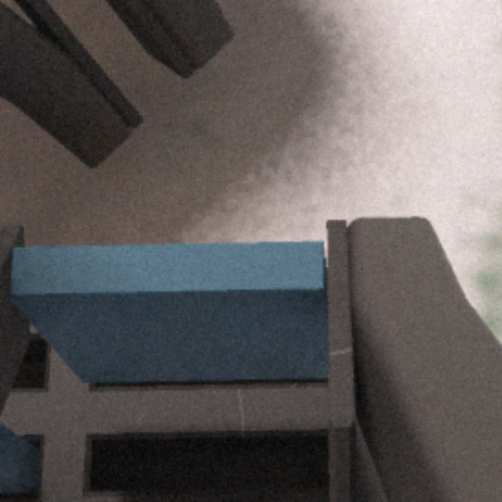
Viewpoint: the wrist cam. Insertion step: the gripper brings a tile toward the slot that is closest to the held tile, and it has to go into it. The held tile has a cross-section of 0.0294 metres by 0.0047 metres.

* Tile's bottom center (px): [208, 360]
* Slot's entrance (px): [217, 359]
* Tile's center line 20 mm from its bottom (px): [190, 319]
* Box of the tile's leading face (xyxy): [82, 337, 333, 383]
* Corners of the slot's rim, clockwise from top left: [96, 337], [339, 332], [340, 381], [94, 386]
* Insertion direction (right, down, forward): [0.01, 0.42, 0.91]
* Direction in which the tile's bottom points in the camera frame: [0.01, 0.44, 0.90]
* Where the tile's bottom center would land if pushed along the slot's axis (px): [217, 377]
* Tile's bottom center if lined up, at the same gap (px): [209, 340]

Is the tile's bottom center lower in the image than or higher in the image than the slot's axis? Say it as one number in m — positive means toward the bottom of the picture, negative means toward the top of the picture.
0.0023

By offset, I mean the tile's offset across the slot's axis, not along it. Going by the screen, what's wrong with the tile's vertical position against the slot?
It's low

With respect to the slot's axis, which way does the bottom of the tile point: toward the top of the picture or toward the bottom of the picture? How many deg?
Down, 1°

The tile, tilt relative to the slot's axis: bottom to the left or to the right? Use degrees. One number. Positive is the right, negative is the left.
0
